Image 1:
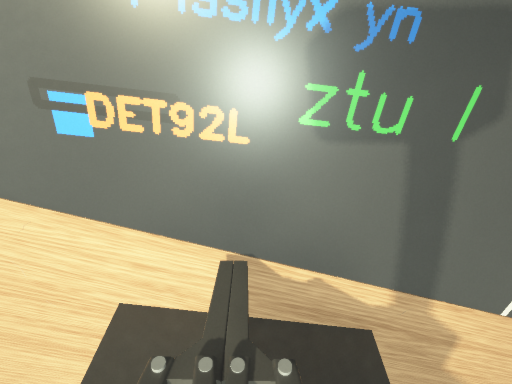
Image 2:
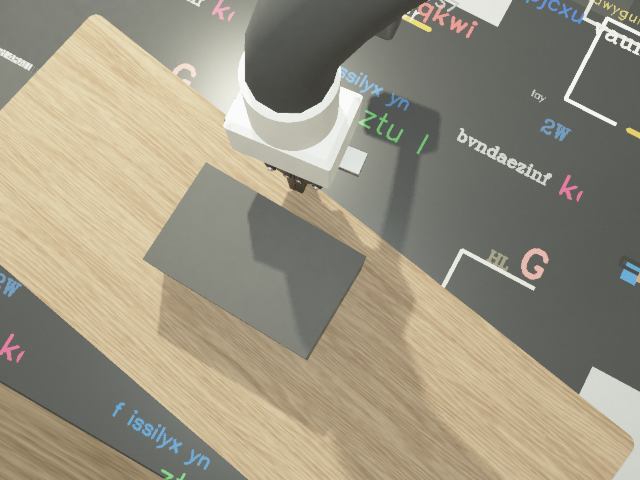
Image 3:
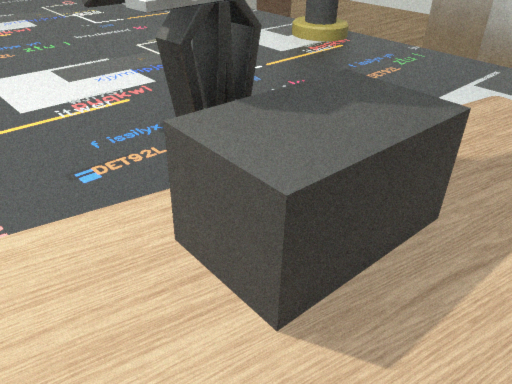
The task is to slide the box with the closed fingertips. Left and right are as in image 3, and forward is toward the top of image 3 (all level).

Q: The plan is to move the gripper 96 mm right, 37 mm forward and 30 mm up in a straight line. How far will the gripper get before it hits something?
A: About 75 mm
